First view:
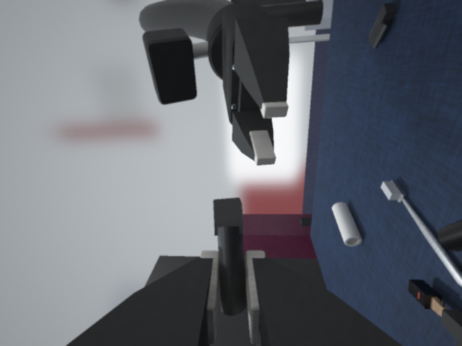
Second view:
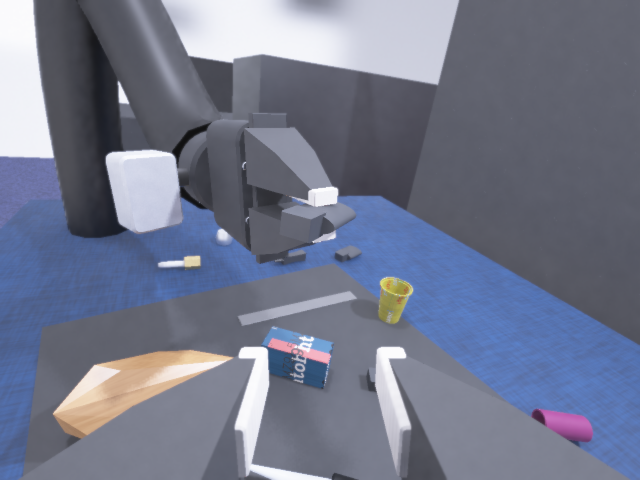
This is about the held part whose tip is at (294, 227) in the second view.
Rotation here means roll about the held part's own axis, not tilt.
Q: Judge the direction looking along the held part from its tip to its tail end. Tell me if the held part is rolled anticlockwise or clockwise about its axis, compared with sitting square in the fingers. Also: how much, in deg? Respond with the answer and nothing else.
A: Clockwise, 5°

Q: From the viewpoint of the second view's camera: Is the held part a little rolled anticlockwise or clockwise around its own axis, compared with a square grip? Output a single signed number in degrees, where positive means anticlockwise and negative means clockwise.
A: -5
